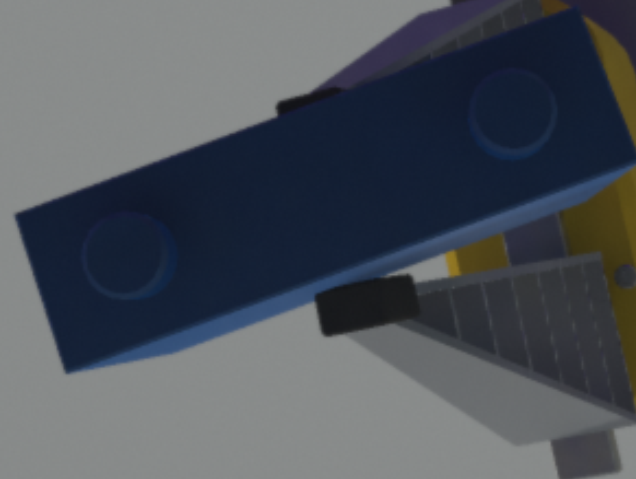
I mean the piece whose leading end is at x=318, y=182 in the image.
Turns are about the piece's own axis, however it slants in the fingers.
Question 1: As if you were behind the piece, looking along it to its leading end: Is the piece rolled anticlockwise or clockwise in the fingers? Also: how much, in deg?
clockwise, 8°
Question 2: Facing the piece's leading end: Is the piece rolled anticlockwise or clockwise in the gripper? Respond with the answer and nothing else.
anticlockwise
